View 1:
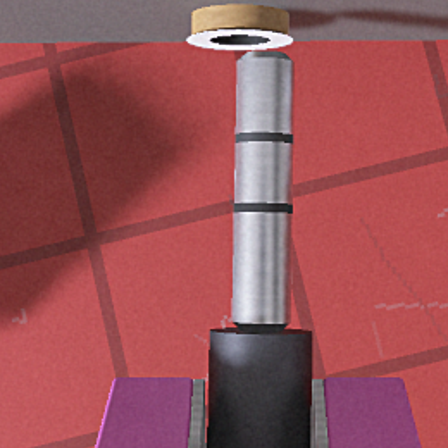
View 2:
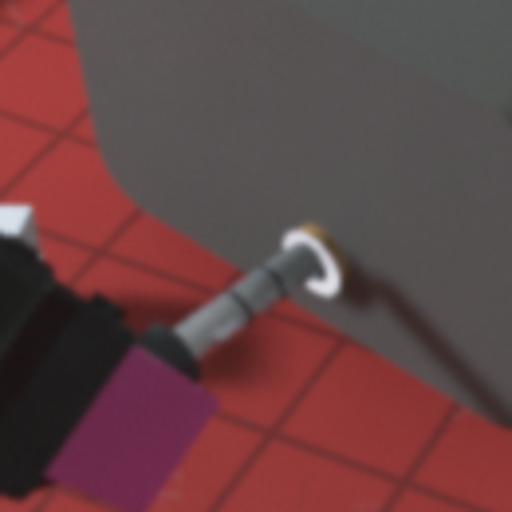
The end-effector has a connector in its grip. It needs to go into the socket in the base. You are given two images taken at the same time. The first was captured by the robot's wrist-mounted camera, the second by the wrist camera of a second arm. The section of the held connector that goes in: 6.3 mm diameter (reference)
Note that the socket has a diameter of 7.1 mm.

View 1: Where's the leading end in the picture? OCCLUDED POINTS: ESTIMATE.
(265, 53)

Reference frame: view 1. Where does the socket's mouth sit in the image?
(240, 40)

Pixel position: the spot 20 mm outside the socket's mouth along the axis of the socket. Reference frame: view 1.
(239, 213)

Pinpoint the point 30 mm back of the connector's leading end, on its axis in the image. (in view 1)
(261, 330)

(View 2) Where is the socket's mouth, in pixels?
(311, 263)

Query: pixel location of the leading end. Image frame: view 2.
(312, 255)

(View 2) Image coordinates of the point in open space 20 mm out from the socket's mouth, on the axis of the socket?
(225, 328)

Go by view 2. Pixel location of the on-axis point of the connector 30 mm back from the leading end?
(175, 354)

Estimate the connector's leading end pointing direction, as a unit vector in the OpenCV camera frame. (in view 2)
[0.60, -0.58, 0.55]

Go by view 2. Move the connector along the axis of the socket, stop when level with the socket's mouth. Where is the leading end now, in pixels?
(323, 247)

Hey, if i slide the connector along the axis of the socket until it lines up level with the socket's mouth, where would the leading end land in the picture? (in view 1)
(265, 30)

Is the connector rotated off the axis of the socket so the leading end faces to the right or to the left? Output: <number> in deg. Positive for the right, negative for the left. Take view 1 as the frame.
1

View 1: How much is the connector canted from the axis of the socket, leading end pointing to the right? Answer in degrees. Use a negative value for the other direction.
1

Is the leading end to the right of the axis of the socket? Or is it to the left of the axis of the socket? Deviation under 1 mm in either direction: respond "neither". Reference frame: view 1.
right

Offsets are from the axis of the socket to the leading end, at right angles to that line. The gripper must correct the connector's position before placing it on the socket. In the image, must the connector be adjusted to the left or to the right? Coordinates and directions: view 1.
To the left

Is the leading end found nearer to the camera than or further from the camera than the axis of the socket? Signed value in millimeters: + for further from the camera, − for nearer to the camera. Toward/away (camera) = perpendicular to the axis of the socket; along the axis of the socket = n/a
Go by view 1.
-6

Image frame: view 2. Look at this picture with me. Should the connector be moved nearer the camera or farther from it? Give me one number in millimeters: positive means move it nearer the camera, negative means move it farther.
-6 mm

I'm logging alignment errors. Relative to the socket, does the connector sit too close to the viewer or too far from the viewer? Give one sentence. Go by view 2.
It sits too close to the viewer.
